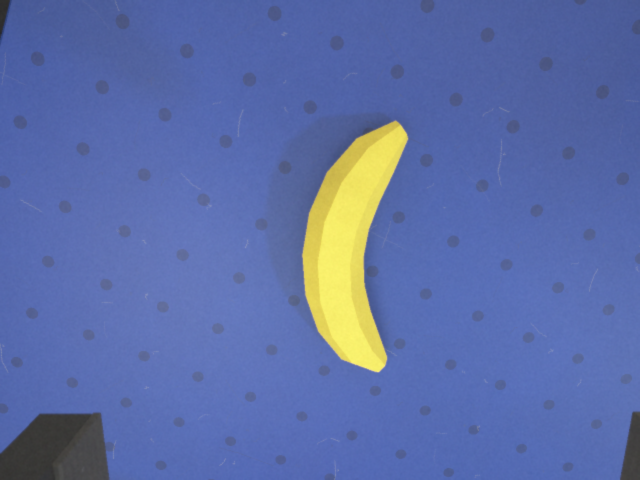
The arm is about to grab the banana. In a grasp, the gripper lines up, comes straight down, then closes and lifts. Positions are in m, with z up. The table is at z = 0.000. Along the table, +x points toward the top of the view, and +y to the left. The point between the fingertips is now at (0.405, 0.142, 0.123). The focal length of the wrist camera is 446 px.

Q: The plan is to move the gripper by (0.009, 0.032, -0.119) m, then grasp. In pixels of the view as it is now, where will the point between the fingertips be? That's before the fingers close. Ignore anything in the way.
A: (270, 255)

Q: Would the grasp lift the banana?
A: Yes

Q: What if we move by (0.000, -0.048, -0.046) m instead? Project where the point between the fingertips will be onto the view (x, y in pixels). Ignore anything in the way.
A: (507, 346)
